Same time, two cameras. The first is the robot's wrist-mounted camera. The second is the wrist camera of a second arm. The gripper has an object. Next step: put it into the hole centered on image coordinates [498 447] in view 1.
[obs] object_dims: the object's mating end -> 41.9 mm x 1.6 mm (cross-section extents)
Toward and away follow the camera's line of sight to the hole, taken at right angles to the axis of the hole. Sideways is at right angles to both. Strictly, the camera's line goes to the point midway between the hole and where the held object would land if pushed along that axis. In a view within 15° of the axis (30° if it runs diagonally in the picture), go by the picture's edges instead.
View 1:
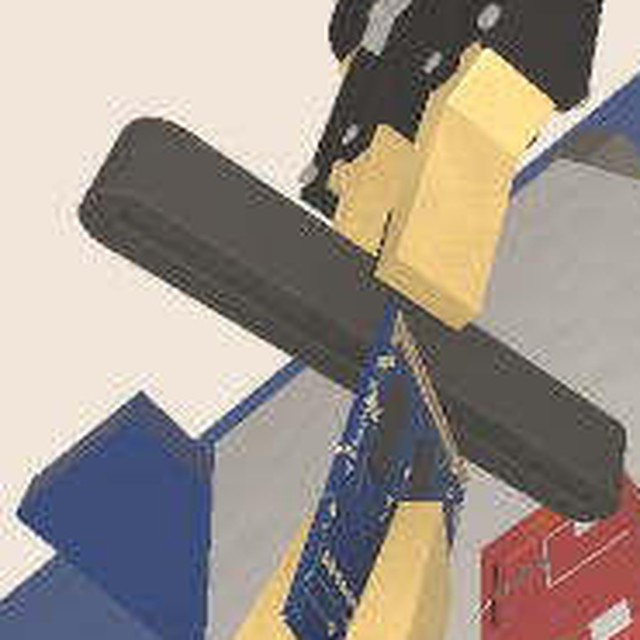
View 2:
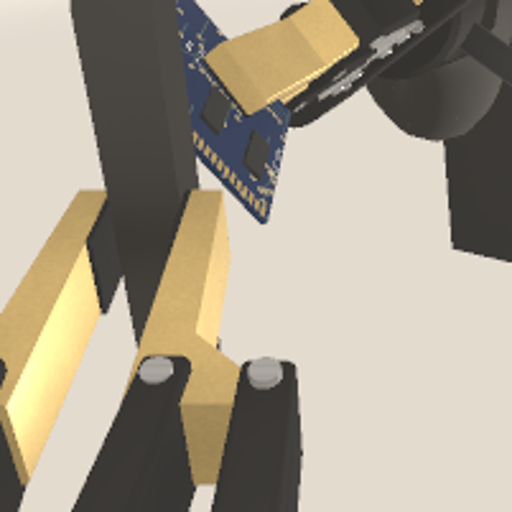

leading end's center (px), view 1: (431, 395)
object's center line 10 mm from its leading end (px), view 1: (417, 445)
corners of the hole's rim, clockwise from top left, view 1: (390, 388), (401, 380), (595, 499), (583, 505)
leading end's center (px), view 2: (199, 155)
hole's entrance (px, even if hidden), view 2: (158, 82)
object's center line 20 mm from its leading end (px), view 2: (216, 110)
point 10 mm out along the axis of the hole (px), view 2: (169, 59)
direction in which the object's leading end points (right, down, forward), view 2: [0.00, 0.47, -0.88]
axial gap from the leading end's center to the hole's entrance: 2.8 mm
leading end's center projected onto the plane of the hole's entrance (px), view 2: (196, 162)
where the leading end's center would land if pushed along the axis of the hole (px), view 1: (434, 382)
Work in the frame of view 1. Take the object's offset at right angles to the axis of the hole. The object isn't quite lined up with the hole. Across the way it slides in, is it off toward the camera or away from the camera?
toward
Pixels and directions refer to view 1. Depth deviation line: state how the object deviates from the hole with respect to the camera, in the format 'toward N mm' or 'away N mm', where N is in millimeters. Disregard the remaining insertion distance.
toward 14.3 mm
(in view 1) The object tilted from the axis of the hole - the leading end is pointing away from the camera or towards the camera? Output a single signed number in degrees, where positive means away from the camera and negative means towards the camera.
1
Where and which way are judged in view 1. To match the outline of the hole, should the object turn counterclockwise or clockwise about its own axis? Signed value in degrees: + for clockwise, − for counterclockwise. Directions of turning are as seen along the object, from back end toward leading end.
-36
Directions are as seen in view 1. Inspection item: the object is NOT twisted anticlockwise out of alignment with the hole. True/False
True
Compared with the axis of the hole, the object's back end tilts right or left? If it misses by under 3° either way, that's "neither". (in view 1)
neither
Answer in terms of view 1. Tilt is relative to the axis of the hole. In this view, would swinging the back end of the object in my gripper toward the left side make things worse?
Yes
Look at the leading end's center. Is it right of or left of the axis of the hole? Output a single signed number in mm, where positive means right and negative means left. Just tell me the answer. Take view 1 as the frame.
-12.3
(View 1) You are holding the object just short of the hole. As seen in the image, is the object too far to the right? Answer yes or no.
No
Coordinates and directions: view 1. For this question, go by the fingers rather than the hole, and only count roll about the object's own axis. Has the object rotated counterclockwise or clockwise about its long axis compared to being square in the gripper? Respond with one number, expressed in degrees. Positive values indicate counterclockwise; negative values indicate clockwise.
6
